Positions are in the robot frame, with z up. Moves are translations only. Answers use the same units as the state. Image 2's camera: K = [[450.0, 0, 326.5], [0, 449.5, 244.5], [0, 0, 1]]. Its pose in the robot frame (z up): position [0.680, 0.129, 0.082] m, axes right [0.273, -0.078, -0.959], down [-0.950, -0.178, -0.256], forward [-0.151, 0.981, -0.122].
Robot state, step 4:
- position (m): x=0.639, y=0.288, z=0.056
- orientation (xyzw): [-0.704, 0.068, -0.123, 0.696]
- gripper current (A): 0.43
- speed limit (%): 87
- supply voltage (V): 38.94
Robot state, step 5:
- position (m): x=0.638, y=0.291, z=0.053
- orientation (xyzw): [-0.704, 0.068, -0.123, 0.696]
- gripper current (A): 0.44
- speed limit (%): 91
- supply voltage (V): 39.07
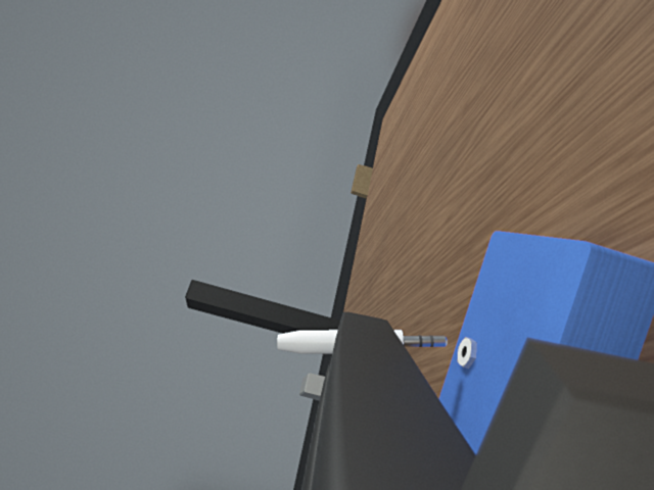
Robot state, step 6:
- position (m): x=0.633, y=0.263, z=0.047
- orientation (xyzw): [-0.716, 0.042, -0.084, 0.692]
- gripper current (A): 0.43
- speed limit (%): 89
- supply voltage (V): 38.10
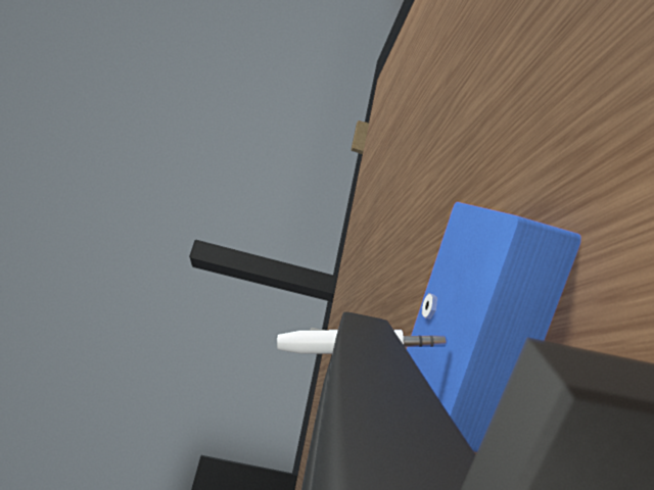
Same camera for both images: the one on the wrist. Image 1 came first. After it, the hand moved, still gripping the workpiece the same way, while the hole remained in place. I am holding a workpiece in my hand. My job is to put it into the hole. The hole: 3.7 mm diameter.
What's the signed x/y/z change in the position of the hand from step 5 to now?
x=-0.005, y=-0.028, z=-0.006
